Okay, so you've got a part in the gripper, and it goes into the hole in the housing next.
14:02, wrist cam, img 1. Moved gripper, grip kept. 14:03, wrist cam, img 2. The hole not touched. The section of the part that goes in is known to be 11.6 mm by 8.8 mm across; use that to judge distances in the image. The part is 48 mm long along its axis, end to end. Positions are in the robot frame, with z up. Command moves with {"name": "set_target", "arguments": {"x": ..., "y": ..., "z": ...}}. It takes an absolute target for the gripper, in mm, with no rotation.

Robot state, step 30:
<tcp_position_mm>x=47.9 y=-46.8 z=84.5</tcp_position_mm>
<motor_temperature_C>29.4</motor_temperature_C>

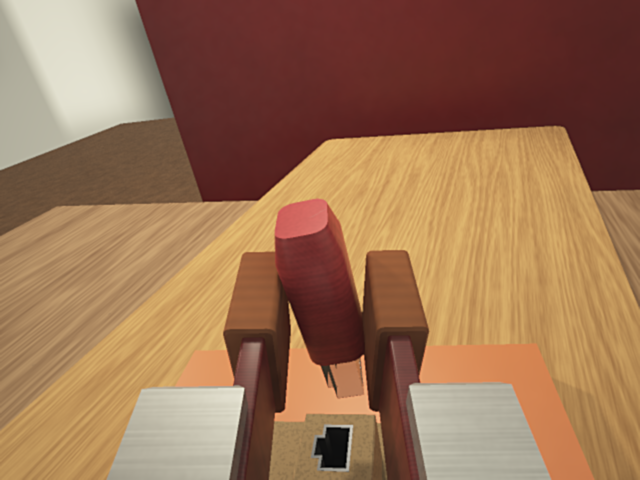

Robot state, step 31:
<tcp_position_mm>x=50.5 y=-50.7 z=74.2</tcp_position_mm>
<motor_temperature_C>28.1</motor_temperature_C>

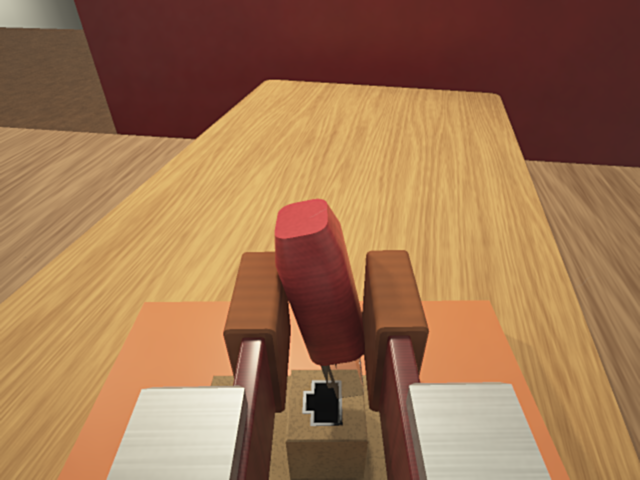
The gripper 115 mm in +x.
{"name": "set_target", "arguments": {"x": 165.5, "y": -50.7, "z": 74.2}}
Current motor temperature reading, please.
28.1 C
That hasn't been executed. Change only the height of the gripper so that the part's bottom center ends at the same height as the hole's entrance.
{"name": "set_target", "arguments": {"x": 50.5, "y": -50.7, "z": 62.8}}
